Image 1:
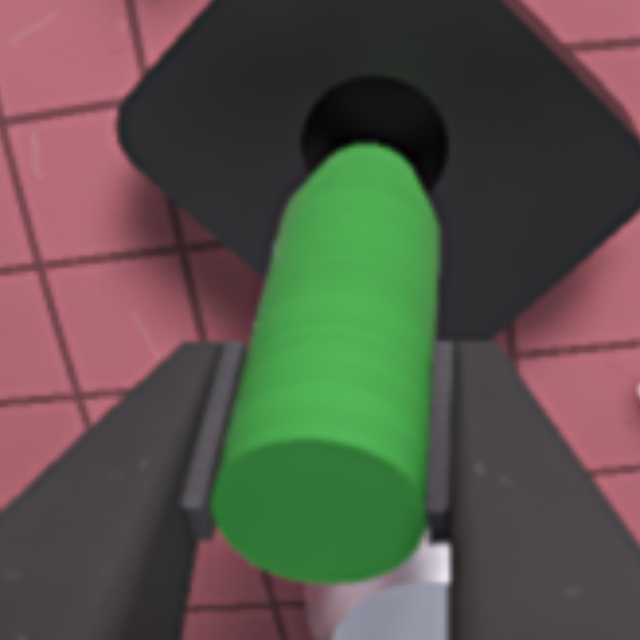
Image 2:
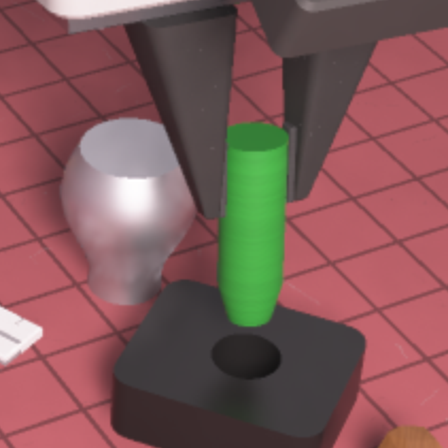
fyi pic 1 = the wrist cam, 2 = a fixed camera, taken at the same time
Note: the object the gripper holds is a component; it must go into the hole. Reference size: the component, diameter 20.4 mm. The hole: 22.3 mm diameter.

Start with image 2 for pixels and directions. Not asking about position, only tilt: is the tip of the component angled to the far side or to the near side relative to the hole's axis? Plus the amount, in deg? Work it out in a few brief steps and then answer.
If it were straight, the component would be seen about 51° from end-on
It's seen about 60° from end-on
Its back end leans 60 - 51 = 9° to the far side, so its tip points to the near side
=> 9° to the near side
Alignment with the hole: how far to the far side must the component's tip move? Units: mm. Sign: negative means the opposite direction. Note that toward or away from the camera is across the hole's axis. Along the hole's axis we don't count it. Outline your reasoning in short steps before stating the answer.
Image 2: tip at (249, 315), hole at (246, 356)
Image 1: tip at (367, 189), hole at (374, 146)
Let g be the gap along the axis, d the offset away from image 2's camera, and s the offset to the right in image 2
s ≈ -0.7 mm
In image 2 it looks 12.7 mm out along the axis: 0.77 g + 0.64 d = 12.7
In image 1 it looks 6.0 mm out along the axis: 0.32 g + 0.91 d - 0.26 s = 6.0
Solving: g = 15.8 mm, d = 0.8 mm
=> -0.8
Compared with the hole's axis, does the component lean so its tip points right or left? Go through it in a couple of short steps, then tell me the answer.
Tip at (249, 315)
50 mm back along its center line: (252, 168)
If it were straight, that would be at (264, 182)
The difference has a component of 13.1 px left
At about 3.39 px/mm, that's 13.1 / 3.39 = 3.9 mm
Its back end leans asin(3.9 / 50) = 4° that way, so its tip points right
=> Right
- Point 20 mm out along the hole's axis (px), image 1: (363, 193)
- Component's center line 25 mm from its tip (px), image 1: (350, 296)
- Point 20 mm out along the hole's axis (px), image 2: (252, 306)
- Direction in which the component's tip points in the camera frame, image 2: [0.02, 0.84, 0.54]
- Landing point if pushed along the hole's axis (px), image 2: (244, 354)
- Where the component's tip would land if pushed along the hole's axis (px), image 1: (375, 153)
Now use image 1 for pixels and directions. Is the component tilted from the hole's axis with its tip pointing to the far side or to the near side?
Near side
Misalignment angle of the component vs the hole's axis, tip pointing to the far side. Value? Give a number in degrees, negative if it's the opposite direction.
-10
